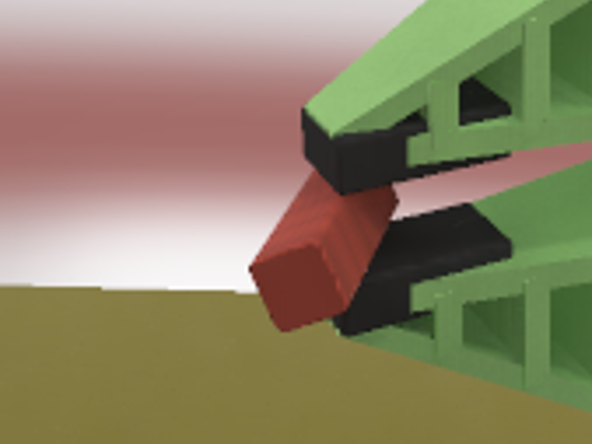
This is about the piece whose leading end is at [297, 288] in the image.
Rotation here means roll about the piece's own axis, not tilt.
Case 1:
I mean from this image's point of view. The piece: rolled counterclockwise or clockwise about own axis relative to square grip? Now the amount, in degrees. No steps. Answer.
23 deg counterclockwise
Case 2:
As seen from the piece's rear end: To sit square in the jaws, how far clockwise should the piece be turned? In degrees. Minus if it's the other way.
-23
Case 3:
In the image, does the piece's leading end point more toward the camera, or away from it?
Toward
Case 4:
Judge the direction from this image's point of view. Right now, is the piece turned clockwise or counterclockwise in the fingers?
Counterclockwise
